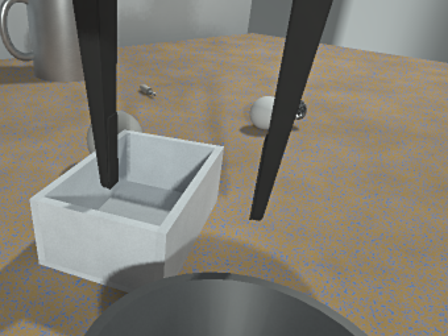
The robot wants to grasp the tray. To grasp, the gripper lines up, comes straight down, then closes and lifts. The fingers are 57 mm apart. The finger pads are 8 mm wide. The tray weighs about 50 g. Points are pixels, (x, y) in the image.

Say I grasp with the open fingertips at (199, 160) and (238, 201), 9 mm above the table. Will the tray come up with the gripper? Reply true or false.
false
